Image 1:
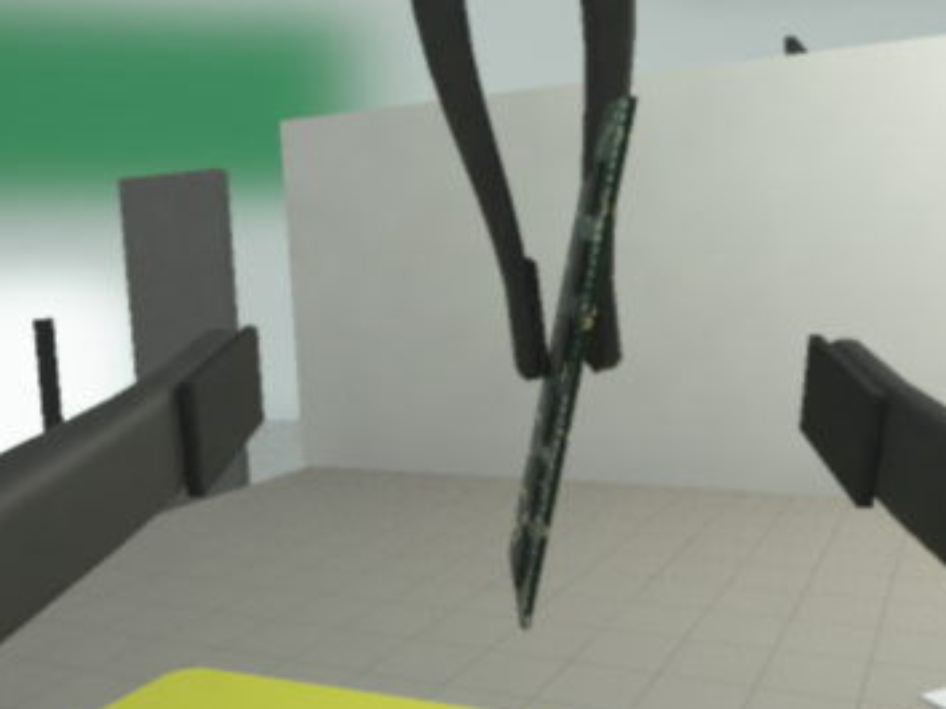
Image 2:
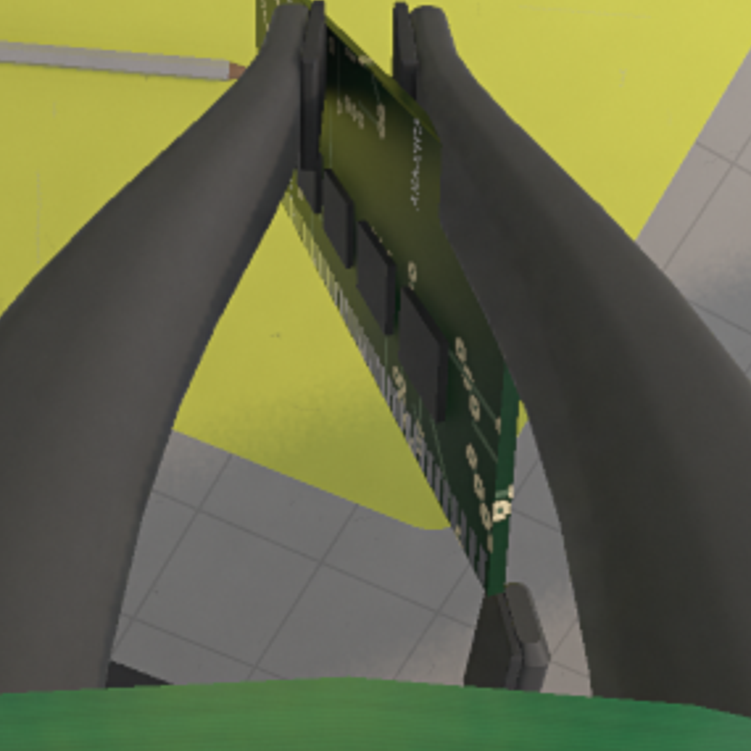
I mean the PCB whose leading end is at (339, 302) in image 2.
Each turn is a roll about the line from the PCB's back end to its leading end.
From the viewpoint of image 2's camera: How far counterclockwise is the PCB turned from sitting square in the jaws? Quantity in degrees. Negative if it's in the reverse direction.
+18
